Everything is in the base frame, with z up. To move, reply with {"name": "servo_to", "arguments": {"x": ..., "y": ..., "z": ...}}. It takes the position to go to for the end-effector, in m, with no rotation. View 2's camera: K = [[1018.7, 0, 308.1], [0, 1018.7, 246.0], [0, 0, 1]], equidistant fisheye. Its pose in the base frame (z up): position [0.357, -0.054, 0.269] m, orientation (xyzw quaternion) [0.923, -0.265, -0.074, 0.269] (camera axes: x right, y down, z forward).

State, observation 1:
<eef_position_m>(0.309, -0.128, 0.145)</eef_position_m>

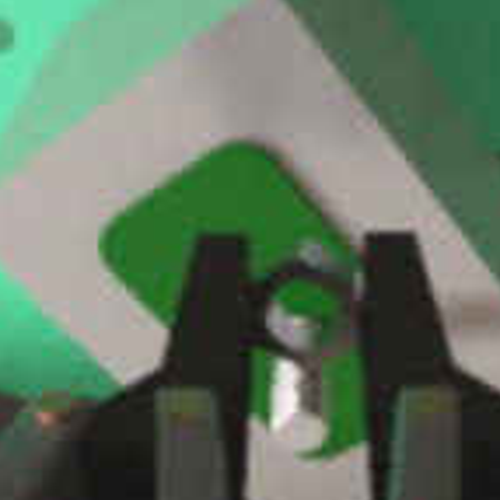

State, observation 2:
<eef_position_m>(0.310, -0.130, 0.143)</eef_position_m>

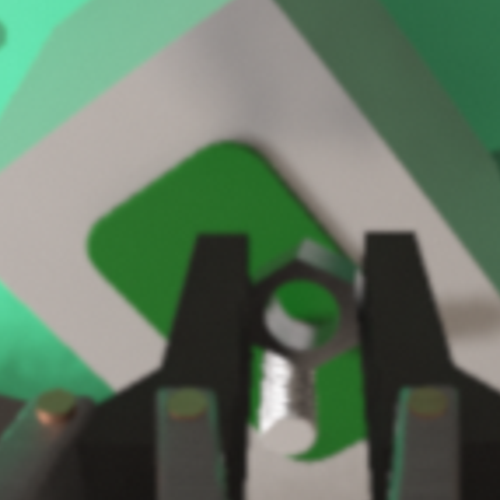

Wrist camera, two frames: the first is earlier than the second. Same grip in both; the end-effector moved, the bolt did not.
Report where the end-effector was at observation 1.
(0.309, -0.128, 0.145)

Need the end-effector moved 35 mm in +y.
{"name": "servo_to", "arguments": {"x": 0.310, "y": -0.095, "z": 0.143}}

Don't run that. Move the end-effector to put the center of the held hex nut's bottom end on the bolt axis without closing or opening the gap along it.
{"name": "servo_to", "arguments": {"x": 0.290, "y": -0.155, "z": 0.143}}
